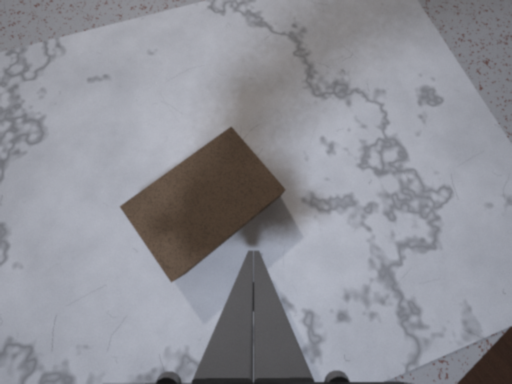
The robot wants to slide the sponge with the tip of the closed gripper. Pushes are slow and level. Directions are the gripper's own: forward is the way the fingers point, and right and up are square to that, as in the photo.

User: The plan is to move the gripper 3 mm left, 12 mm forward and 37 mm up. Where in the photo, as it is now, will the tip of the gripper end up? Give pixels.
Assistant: (249, 200)

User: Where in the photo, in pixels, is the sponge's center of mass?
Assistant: (208, 201)

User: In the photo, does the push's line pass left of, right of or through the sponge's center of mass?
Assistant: Right of it

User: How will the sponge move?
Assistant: It slides, and turns counterclockwise by about 15° (seen from above).
